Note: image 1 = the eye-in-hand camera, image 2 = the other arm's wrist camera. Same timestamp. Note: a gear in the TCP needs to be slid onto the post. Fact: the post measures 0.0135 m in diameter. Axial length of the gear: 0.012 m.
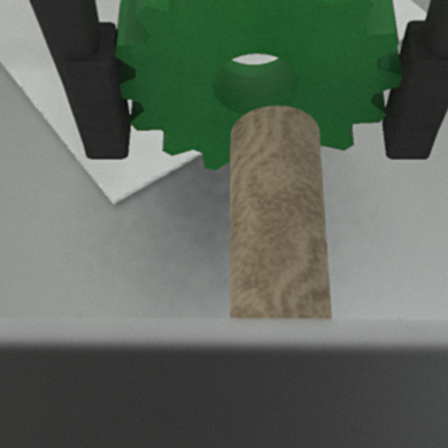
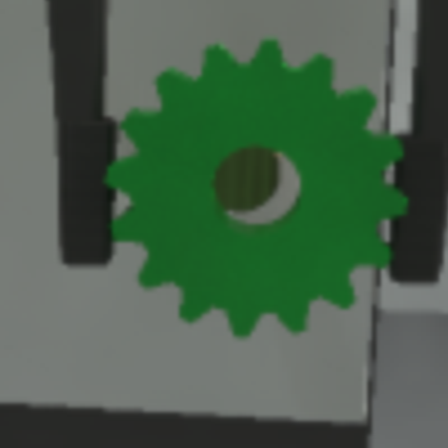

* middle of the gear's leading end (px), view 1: [255, 86]
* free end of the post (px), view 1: [274, 136]
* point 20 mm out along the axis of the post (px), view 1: [272, 42]
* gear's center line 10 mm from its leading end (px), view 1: [255, 41]
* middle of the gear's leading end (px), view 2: [256, 181]
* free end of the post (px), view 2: [240, 172]
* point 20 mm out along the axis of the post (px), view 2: [237, 188]
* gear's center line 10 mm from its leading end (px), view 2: [255, 189]
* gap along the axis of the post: 10.3 mm
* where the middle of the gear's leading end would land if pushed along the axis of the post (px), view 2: [257, 173]
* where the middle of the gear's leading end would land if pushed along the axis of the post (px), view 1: [256, 136]
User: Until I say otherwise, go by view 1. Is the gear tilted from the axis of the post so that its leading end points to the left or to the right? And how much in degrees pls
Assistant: 0°
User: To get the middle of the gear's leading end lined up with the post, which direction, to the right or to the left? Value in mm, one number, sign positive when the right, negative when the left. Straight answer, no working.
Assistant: +2.8
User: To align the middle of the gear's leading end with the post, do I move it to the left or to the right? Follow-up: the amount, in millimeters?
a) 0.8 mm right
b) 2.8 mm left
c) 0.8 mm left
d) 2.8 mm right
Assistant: d
